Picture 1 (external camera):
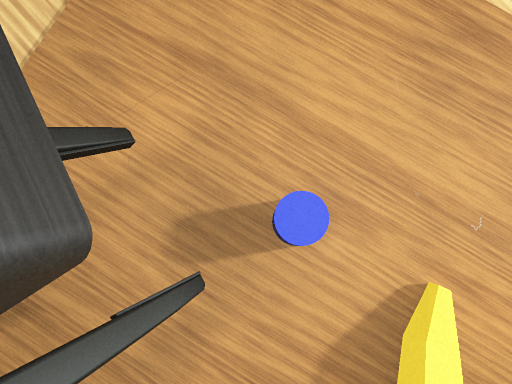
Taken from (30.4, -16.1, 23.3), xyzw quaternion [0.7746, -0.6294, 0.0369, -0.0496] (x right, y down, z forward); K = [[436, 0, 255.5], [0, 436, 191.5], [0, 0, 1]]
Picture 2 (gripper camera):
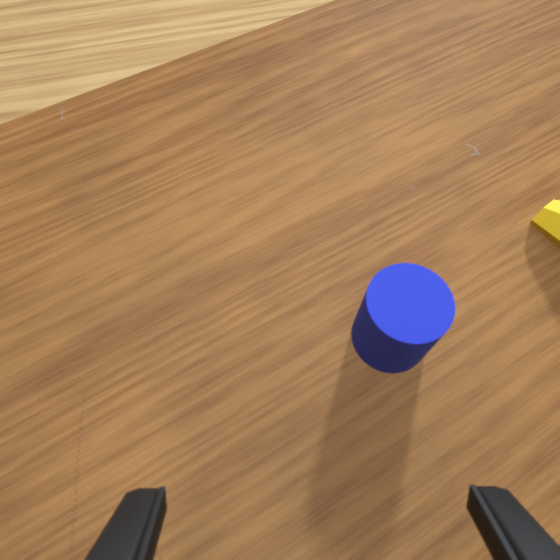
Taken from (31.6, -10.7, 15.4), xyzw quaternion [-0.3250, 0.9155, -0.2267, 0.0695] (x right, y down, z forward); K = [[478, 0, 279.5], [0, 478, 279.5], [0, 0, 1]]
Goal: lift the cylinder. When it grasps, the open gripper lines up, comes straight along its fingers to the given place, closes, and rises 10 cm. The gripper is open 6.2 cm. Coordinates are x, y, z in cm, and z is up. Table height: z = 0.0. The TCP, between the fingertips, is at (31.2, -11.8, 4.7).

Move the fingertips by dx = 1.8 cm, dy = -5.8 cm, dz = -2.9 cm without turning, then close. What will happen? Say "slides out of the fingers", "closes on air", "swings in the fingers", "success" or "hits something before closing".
success

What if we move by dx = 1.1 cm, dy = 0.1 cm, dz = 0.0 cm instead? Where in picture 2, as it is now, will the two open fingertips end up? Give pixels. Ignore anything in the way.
(126, 463) and (419, 461)

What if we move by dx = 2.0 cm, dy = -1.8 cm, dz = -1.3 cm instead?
(172, 385) and (414, 385)

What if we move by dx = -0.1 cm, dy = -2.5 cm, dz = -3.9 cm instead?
(254, 436) and (462, 435)

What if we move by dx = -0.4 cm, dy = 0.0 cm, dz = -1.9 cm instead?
(194, 514) and (454, 512)
